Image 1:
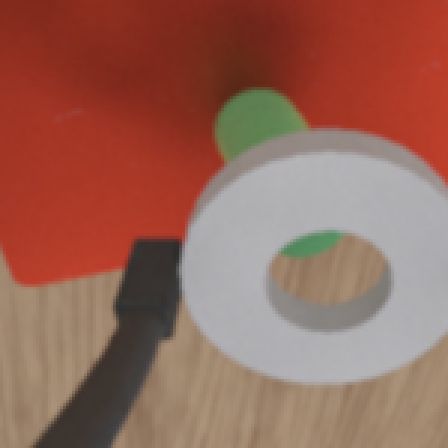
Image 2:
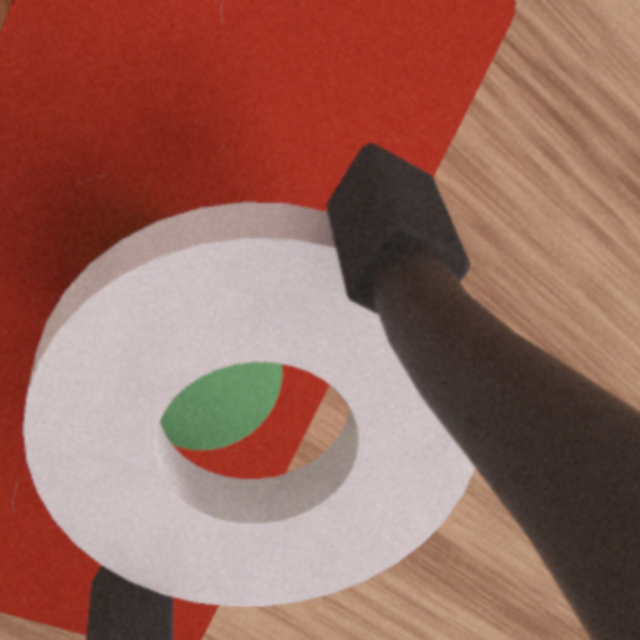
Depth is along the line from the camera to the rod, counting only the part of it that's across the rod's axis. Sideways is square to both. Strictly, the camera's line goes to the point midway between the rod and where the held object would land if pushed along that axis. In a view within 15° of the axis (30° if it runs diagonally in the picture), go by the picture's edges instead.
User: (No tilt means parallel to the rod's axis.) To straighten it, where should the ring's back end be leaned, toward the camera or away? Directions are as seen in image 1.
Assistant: It should be leaned away from the camera.
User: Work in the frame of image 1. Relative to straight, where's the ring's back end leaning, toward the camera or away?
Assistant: It's leaning toward the camera.
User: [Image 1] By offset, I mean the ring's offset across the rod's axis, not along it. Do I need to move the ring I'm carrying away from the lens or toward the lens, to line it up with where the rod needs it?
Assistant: I need to move it toward the lens.
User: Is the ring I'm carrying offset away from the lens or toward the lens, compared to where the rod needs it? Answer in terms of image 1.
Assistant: It's offset away from the lens.
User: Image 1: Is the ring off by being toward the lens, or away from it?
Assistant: Away from the lens, 5 mm.
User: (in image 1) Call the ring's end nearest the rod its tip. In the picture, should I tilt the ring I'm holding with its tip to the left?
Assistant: Yes
